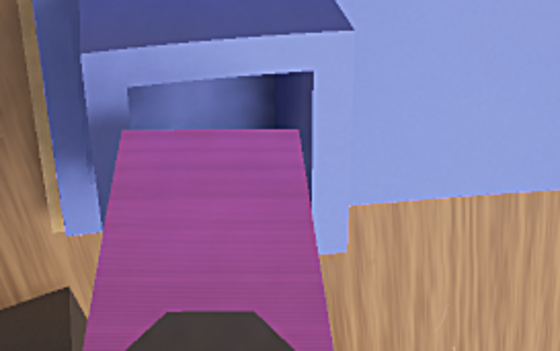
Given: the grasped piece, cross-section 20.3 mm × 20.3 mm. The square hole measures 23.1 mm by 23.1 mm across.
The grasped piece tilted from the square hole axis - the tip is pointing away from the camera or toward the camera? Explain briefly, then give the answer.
If it were straight, the grasped piece would be seen about 32° from end-on
It's seen about 29° from end-on
Its tail end leans 32 - 29 = 3° toward the camera, so its tip points away from the camera
=> Away
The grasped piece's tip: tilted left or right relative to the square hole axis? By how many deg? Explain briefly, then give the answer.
Tip at [210, 206]
20 mm back along its center line: [209, 299]
If it were straight, that would be at [234, 305]
The difference has a component of 21.7 px left
At about 9.62 px/mm, that's 21.7 / 9.62 = 2.3 mm
Its tail end leans asin(2.3 / 20) = 7° that way, so its tip points right
=> 7° right
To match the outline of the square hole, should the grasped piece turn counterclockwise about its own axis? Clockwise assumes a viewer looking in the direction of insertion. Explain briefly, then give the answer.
Across its tip, its midline runs from [126, 207] to [294, 205]
Matched to the square hole, that would run from [126, 210] to [295, 202]
So it's rolled about 2° clockwise
=> Yes
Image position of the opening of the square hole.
[224, 158]
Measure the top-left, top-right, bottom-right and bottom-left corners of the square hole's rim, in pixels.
[126, 87], [313, 70], [311, 224], [142, 242]
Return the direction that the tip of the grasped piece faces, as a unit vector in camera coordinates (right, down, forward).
[-0.04, -0.65, 0.76]
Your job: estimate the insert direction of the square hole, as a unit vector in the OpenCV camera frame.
[-0.17, -0.68, 0.71]
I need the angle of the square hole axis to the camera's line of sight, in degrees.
30
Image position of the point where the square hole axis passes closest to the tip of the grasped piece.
[235, 201]
